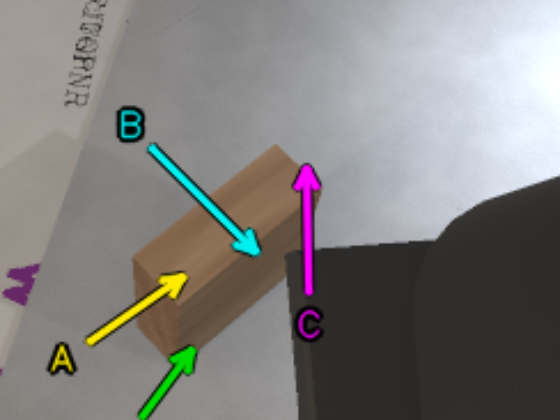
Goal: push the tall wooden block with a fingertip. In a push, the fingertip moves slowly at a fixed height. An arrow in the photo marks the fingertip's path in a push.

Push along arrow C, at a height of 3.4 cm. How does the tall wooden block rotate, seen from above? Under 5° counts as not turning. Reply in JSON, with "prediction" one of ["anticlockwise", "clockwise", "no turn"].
{"prediction": "anticlockwise"}
